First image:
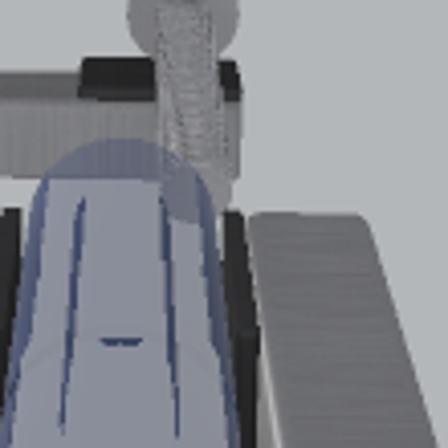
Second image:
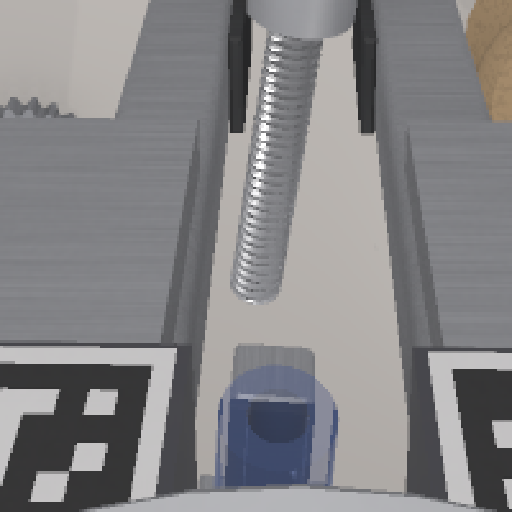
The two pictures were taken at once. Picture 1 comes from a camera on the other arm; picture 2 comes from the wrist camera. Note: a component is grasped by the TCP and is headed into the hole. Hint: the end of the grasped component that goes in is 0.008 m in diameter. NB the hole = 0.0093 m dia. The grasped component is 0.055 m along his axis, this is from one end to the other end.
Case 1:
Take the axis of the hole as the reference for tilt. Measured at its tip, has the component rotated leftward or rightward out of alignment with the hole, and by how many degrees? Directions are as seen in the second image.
Leftward, 4.3°

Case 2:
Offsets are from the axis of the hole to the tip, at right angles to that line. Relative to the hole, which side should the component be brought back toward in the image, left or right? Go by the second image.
Right

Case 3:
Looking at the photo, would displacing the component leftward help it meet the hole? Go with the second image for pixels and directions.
No

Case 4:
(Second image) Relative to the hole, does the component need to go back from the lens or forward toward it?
Forward toward the lens, 7.8 mm.

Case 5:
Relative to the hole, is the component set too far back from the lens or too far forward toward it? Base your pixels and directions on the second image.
Too far back from the lens, 7.8 mm.
